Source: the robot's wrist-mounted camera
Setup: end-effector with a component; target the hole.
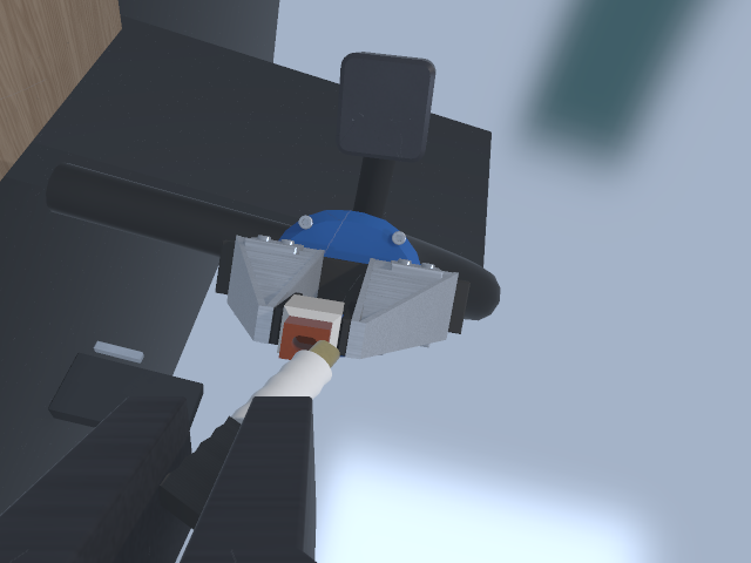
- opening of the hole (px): (304, 344)
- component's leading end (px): (328, 350)
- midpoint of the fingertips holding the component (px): (224, 458)
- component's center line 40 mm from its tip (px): (183, 507)
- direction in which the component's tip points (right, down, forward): [0.28, -0.28, 0.92]
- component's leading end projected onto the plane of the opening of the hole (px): (331, 336)

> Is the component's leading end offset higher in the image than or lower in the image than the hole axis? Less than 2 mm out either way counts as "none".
none

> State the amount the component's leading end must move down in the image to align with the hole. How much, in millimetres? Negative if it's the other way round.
1.4

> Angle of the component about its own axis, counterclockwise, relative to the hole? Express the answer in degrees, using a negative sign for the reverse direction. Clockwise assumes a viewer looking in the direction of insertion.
-23

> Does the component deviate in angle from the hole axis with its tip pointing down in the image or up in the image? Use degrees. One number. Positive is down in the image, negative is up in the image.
-10

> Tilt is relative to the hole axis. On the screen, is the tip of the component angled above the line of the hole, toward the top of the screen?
Yes

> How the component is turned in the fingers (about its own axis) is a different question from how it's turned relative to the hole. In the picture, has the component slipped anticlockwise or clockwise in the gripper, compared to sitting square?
clockwise

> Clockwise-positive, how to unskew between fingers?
-31°

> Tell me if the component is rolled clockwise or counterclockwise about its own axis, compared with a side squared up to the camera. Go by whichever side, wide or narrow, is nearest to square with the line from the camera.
counterclockwise

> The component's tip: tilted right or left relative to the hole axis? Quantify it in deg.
right, 18°

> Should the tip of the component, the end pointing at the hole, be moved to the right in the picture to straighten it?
No
